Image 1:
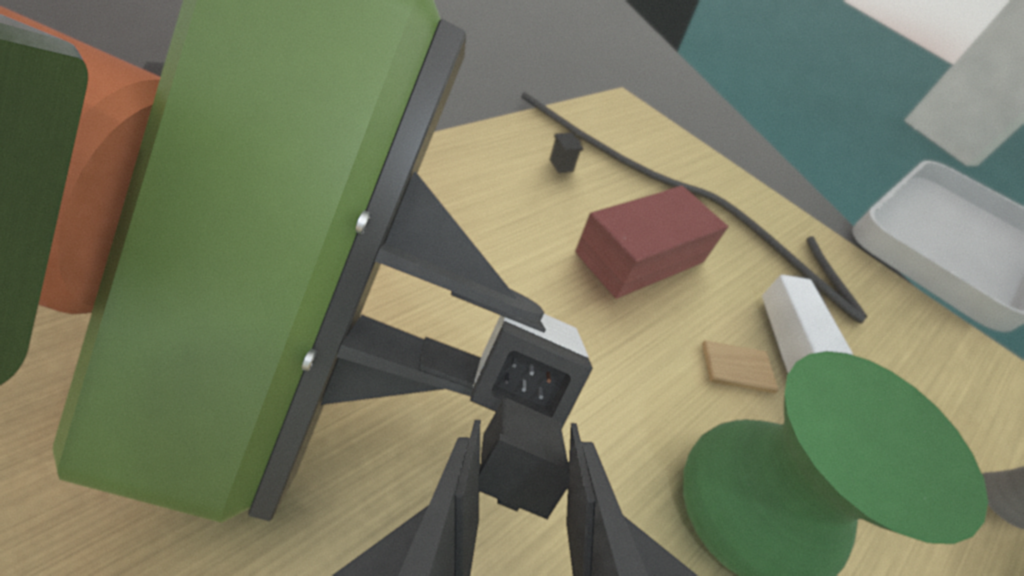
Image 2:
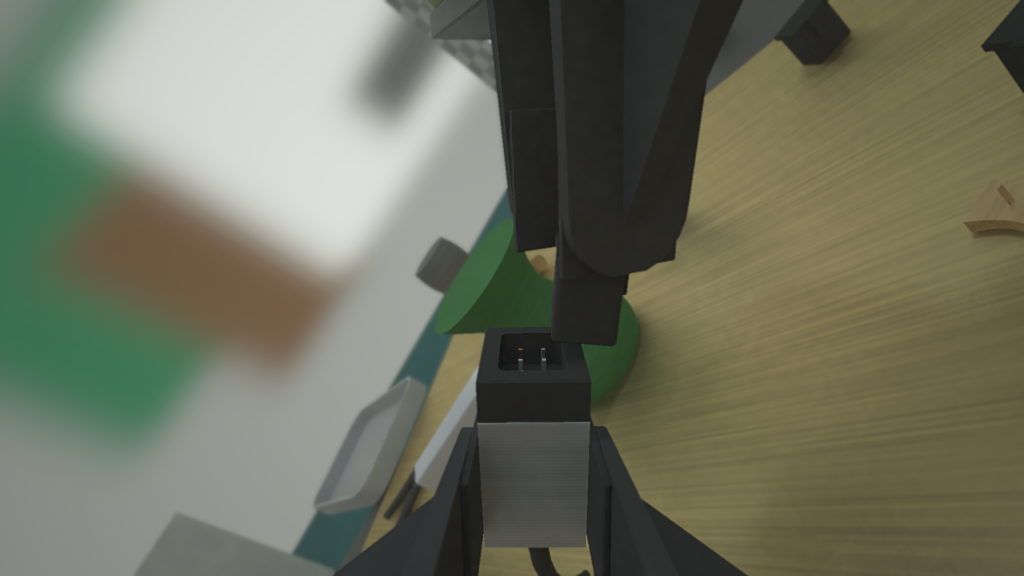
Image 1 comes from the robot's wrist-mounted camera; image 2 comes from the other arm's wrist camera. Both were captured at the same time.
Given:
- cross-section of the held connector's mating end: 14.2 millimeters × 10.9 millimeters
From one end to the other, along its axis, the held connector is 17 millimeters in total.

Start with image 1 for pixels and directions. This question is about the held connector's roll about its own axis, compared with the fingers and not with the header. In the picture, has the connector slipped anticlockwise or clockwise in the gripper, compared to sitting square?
clockwise
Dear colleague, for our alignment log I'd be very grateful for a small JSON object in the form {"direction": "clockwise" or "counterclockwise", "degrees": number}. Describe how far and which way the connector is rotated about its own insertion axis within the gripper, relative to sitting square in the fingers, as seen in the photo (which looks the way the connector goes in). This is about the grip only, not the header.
{"direction": "clockwise", "degrees": 25.8}
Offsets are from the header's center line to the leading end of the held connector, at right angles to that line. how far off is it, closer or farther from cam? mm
farther, 8.8 mm
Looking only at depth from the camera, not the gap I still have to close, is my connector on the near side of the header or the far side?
It's on the far side.
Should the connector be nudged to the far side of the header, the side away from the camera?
No
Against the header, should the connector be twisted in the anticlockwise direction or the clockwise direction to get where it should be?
anticlockwise
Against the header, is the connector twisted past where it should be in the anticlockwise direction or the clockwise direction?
clockwise
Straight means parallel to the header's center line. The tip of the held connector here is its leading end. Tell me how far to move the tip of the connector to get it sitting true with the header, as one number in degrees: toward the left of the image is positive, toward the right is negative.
-1.6°
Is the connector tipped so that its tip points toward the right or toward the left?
Its tip points toward the left.
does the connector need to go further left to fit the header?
no
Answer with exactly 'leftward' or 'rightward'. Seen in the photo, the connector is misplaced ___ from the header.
leftward
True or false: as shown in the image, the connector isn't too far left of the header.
False
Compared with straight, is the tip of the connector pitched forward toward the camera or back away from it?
The tip is pitched forward toward the camera.
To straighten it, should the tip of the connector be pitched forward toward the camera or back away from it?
The tip should be pitched back away from the camera.
